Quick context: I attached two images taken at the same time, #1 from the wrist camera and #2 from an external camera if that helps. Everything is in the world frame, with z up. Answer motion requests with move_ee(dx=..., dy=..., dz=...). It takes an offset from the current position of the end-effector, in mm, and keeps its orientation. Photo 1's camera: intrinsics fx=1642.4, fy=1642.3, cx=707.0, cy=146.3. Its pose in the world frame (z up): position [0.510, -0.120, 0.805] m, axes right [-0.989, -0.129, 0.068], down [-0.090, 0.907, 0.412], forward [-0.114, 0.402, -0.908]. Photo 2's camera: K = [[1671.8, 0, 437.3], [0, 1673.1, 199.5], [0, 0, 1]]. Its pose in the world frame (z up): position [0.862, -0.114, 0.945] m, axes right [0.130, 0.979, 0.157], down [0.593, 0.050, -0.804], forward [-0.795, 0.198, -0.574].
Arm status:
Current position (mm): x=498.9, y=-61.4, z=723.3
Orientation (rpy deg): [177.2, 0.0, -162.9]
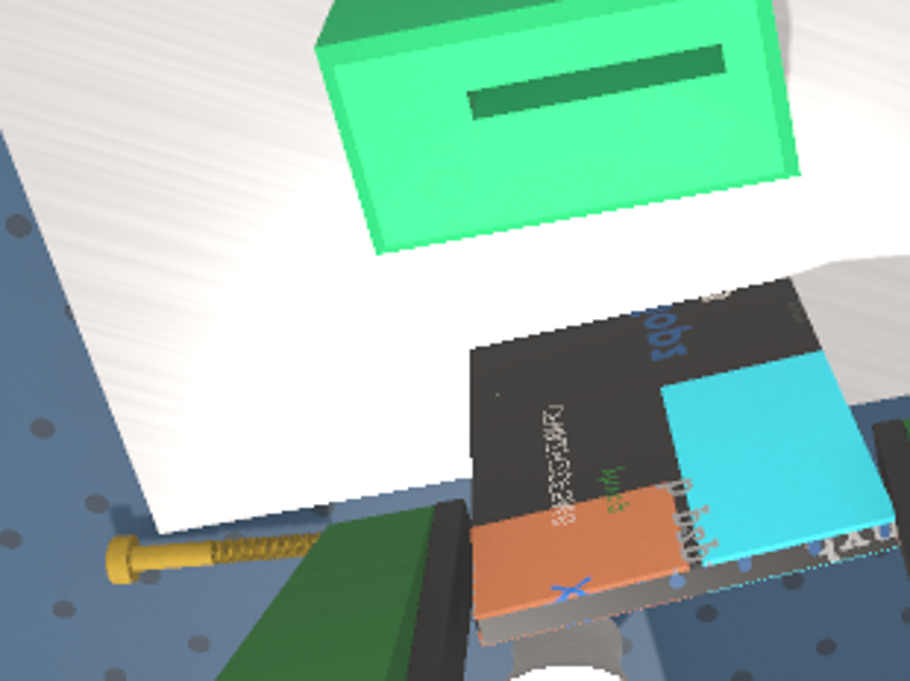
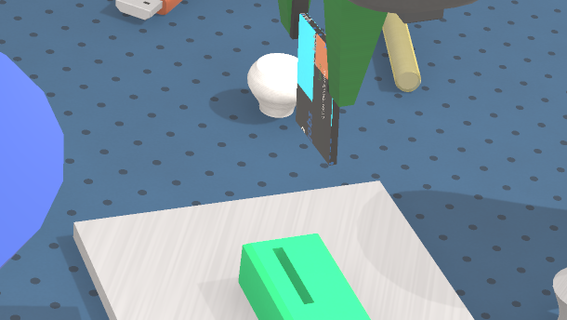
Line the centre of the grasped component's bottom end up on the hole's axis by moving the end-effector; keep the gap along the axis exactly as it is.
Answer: move_ee(dx=2.5, dy=-1.5, dz=0.0)
